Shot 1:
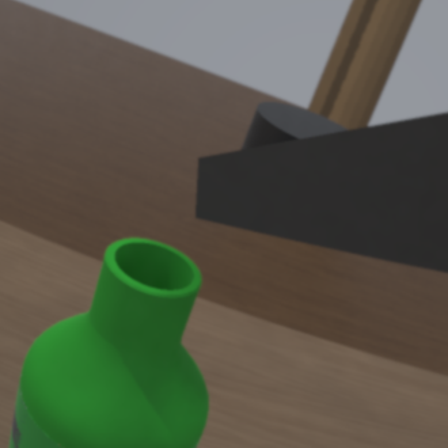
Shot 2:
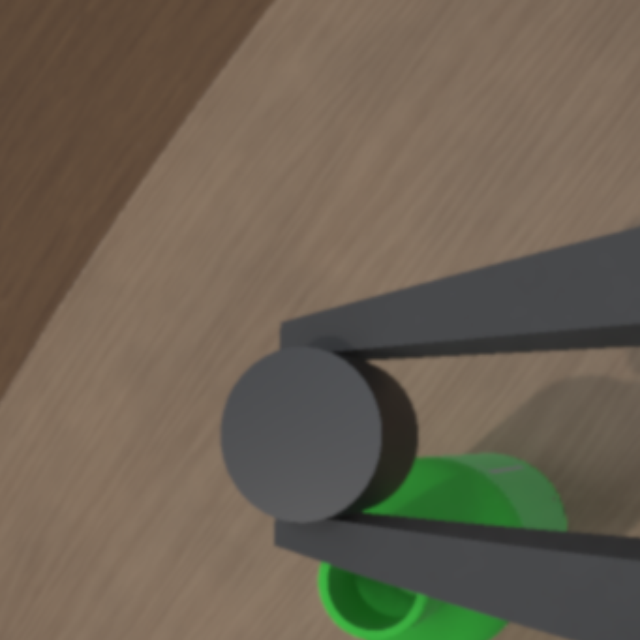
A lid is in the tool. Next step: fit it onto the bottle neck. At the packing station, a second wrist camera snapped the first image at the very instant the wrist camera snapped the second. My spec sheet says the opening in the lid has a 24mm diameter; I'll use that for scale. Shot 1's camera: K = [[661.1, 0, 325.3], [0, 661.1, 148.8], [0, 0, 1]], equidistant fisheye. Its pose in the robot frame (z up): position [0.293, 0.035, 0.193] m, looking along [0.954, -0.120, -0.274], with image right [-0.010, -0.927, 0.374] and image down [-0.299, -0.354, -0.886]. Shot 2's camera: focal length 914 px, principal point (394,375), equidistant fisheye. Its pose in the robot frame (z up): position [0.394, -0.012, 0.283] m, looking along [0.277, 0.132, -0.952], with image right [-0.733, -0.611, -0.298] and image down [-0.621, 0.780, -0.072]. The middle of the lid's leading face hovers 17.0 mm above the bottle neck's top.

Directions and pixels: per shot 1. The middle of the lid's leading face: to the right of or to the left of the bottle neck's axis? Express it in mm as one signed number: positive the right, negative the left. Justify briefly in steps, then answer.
Leading end at (280,204), bottle neck at (154,265)
Gap along the axis ≈ 17.0 mm
Pushed straight on, it lands at (256,264)
Its miss has a component of 95.1 px to the right
Scale that way ≈ 4.31 px/mm
Offset = 95.1 / 4.31 = 22.1 mm
=> +22.1
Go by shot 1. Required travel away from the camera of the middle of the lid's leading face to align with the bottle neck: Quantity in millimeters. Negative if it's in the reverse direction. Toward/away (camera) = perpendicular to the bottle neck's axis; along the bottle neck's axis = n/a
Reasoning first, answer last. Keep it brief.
Shot 1: leading end at (280,204), bottle neck at (154,265)
Shot 2: leading end at (344,435), bottle neck at (371,584)
Let g be the gap along the axis, d the offset away from shot 1's camera, and s the offset to the right in shot 1
s ≈ 22.1 mm
In shot 1 it looks 22.7 mm out along the axis: 0.86 g + 0.51 d - 0.04 s = 22.7
In shot 2 it looks -25.1 mm across the axis (down is positive): -0.92 d - 0.4 s = -25.1
Solving: g = 16.9 mm, d = 17.7 mm
=> -17.7
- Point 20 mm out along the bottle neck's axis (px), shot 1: (180,186)
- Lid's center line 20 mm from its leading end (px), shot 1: (311,128)
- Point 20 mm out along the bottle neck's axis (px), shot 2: (333,601)
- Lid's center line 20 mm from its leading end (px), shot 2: (299,434)
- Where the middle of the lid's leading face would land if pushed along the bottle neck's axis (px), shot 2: (376,436)
